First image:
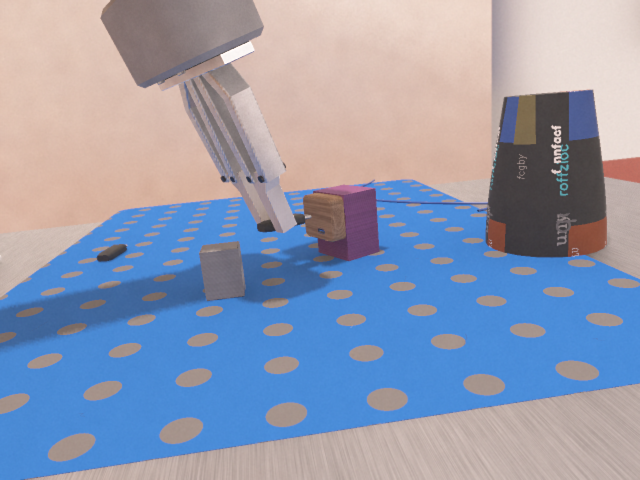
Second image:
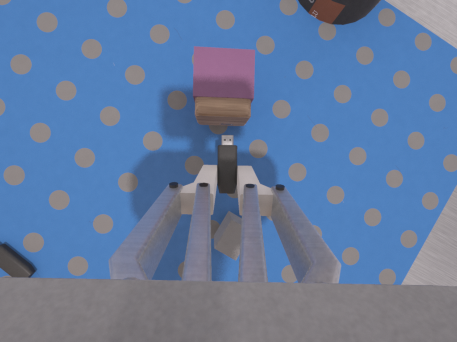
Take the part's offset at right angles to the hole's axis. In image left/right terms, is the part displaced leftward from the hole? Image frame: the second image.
No
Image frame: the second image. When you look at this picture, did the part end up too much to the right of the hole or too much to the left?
right
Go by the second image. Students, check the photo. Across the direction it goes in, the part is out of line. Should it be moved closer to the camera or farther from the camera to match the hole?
Farther
